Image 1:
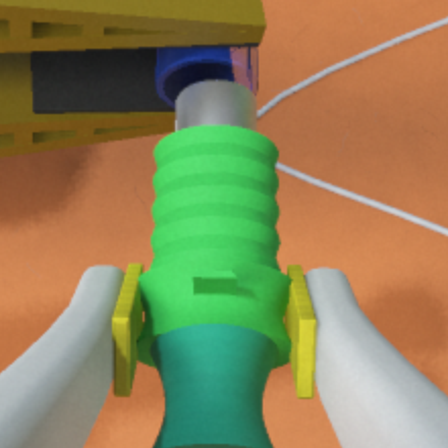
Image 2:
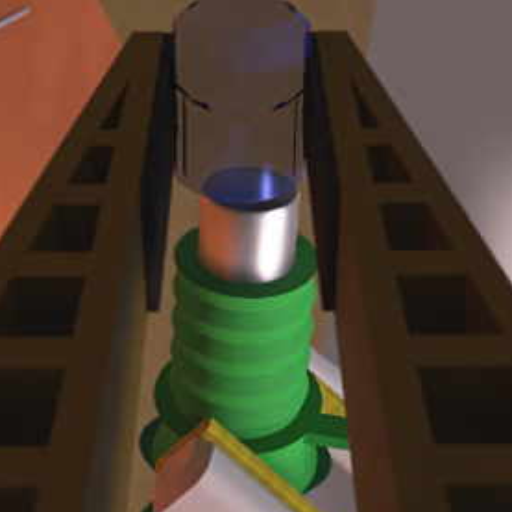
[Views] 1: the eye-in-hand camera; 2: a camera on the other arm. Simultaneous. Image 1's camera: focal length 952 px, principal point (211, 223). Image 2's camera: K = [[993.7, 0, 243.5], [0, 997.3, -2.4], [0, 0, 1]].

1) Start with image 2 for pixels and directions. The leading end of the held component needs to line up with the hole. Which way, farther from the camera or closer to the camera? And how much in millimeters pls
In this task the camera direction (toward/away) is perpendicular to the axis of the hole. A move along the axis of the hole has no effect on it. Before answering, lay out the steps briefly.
Image 2: leading end at (250, 188), hole at (239, 170)
Image 1: leading end at (216, 100), hole at (207, 88)
Let g be the gap along the axis, d the offset away from image 2's camera, and s the offset to the right in image 2
s ≈ 1.6 mm
In image 2 it looks 2.5 mm out along the axis: 0.89 g - 0.46 d = 2.5
In image 1 it looks 1.7 mm across the axis (right is positive): 0.99 d + 0.14 s = 1.7
Solving: g = 3.6 mm, d = 1.5 mm
Answer: 1.5 mm closer
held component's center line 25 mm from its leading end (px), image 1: (215, 230)
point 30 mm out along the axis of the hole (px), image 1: (207, 239)
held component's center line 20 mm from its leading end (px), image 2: (243, 307)
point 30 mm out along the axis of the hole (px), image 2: (235, 349)
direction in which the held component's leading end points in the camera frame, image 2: [0.05, -0.95, -0.30]
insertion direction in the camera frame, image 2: [0.02, -0.95, -0.31]
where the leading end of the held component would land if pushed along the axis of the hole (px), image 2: (250, 166)
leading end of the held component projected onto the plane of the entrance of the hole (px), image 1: (216, 84)
